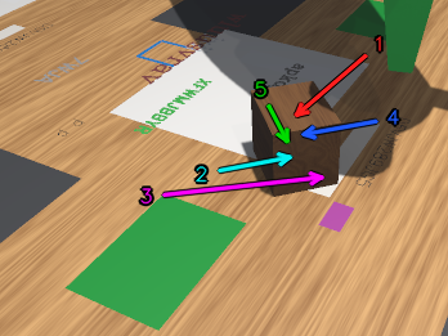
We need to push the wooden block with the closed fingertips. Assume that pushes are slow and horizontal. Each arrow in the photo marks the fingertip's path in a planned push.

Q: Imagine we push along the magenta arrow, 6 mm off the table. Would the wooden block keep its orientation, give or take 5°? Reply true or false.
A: false
